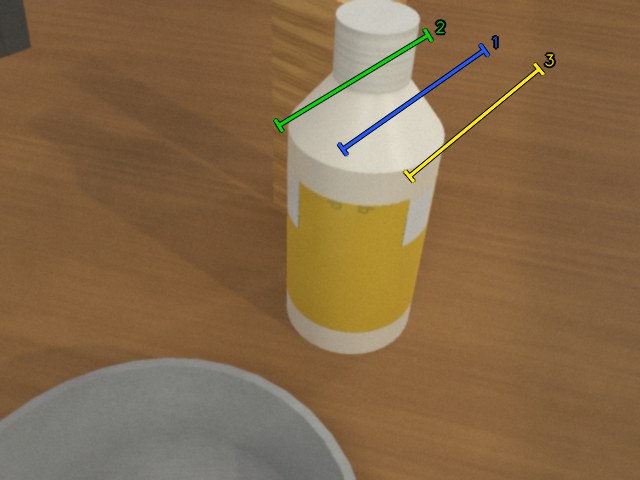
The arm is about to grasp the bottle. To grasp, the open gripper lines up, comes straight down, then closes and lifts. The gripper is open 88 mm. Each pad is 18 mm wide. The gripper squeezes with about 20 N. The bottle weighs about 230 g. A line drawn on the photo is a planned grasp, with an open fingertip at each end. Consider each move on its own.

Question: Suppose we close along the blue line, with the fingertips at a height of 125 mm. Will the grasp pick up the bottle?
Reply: No.

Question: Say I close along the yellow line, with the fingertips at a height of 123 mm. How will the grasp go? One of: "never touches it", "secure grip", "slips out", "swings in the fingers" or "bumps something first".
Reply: never touches it
